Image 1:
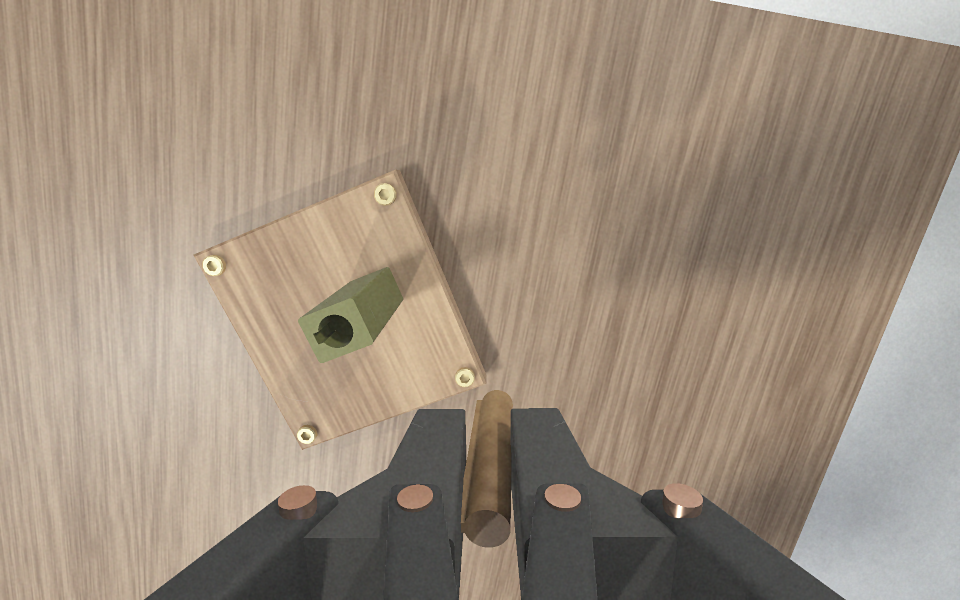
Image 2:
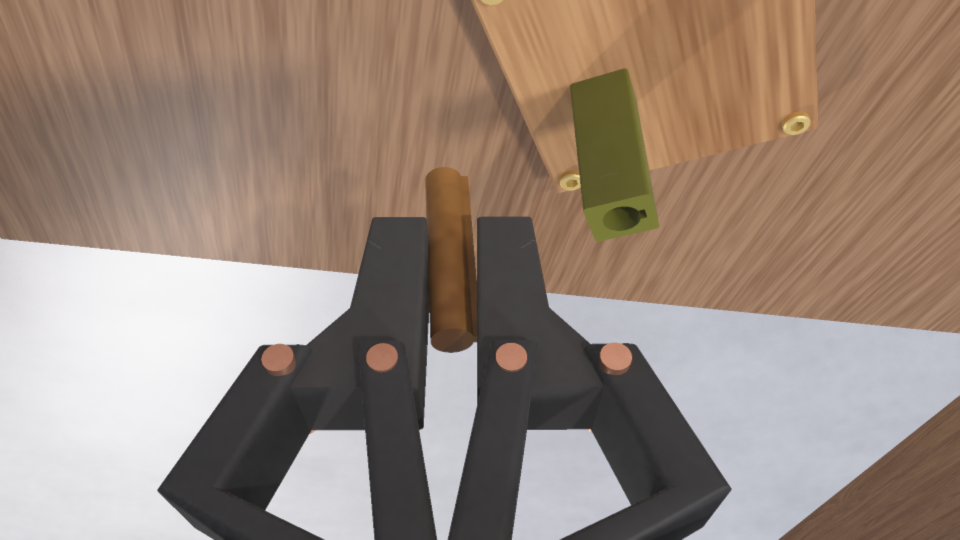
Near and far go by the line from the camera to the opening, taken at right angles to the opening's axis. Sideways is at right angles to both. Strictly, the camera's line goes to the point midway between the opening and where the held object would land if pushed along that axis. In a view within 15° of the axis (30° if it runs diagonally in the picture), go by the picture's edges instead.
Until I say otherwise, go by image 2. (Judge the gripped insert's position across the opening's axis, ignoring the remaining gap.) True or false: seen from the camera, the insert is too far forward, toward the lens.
True
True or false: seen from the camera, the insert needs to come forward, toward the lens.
False
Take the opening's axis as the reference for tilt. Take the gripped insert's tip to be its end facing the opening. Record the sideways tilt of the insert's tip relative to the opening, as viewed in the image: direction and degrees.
Left, 4°
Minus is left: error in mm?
-35 mm
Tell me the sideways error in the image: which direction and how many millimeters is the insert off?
Left, 35 mm
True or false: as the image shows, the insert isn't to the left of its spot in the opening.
False
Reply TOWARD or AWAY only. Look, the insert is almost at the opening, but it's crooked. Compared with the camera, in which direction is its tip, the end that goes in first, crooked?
AWAY
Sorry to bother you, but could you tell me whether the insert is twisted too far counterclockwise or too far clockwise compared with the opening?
Clockwise
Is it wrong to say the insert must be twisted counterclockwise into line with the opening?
No
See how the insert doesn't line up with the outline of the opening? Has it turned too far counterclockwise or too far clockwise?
clockwise
